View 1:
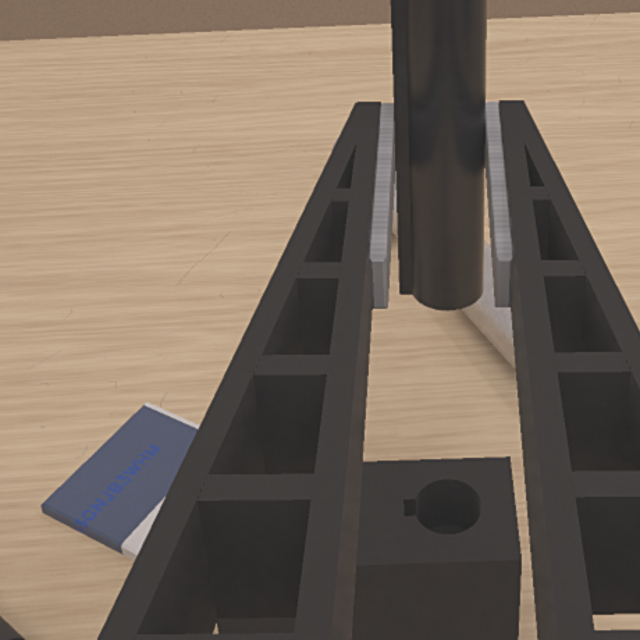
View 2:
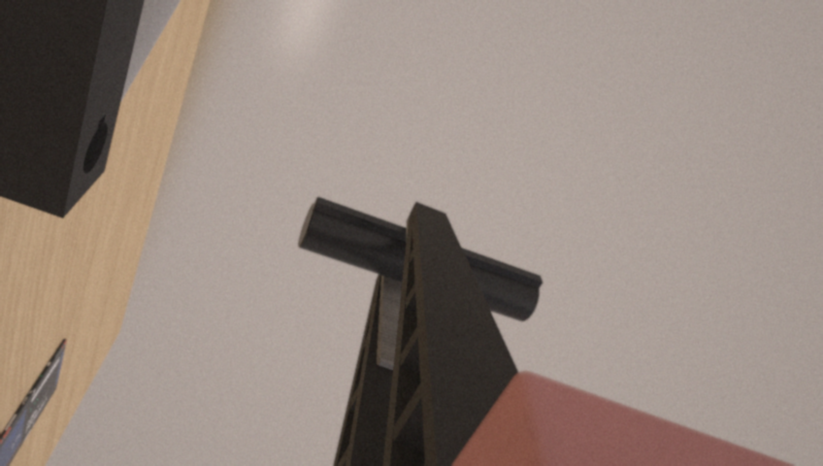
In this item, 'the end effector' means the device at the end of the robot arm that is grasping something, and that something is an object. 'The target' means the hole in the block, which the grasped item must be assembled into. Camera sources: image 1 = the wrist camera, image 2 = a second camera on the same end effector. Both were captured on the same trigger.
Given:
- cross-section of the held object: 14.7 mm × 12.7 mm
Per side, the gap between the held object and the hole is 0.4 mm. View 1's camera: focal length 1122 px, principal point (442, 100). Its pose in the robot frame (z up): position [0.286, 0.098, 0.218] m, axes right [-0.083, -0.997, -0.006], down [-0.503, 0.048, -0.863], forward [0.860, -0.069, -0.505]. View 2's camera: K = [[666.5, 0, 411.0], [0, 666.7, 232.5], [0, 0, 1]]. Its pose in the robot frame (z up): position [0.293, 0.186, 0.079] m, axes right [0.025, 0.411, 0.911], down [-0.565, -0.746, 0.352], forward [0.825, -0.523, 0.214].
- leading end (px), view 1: (447, 289)
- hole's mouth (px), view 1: (447, 506)
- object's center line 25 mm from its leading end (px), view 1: (446, 166)
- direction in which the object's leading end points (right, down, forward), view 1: [0.01, 0.89, 0.45]
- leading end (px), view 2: (305, 224)
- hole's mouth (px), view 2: (95, 148)
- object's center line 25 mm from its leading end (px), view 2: (392, 254)
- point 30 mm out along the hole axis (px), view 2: (215, 193)
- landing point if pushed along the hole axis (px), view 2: (97, 146)
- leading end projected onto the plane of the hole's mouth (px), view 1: (448, 500)
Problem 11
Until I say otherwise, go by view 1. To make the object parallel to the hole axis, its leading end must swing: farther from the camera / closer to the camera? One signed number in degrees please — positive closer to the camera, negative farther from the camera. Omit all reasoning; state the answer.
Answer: -3
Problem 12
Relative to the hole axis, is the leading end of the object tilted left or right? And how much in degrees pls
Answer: 0 deg
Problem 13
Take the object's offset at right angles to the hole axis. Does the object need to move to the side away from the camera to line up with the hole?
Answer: No
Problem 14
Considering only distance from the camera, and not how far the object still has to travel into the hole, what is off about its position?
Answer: It is too far from the camera
